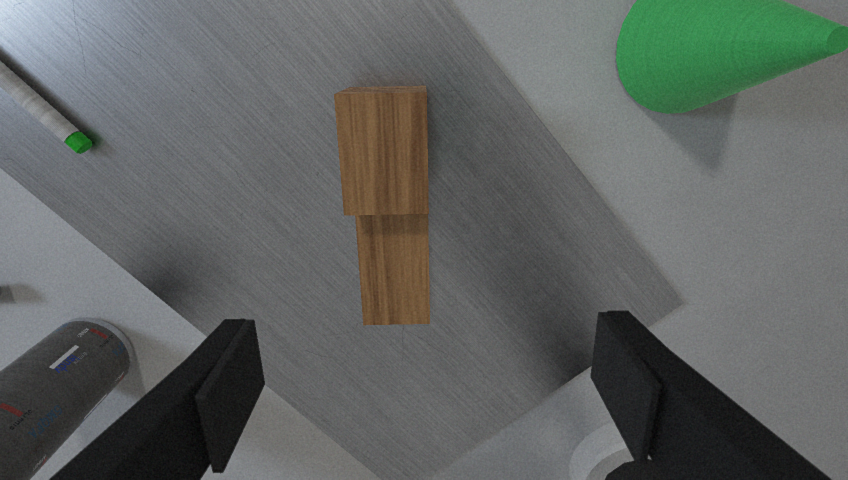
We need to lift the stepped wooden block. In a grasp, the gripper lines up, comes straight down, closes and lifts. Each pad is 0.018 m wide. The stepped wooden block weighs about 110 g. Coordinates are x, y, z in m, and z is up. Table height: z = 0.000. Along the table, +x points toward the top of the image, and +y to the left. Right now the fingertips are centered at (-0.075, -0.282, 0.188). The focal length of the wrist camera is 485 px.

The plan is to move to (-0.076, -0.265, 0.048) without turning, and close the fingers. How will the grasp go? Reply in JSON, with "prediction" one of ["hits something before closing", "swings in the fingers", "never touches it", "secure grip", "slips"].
{"prediction": "secure grip"}

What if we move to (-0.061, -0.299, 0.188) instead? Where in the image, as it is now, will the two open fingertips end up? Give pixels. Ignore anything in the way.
(326, 301) and (673, 294)

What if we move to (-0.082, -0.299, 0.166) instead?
(346, 328) and (622, 322)

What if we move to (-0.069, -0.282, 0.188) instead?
(257, 332) and (596, 325)

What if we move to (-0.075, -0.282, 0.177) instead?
(273, 327) and (579, 320)
